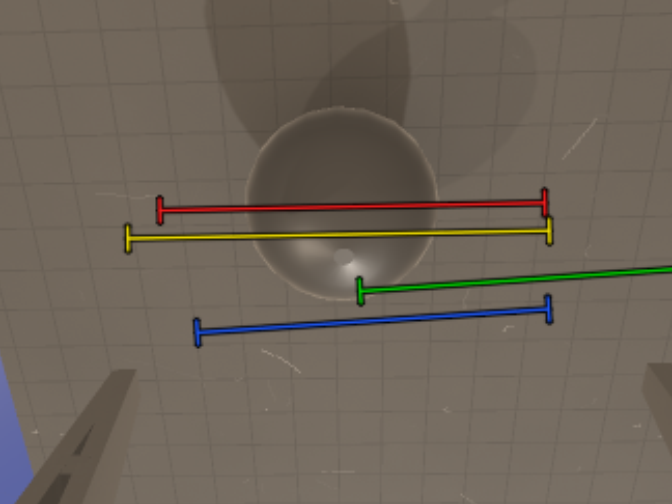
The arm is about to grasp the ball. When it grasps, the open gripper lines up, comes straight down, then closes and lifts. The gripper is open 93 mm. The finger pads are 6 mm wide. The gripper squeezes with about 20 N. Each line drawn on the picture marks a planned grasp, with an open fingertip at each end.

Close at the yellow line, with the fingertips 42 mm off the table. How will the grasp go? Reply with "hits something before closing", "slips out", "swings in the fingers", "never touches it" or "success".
slips out
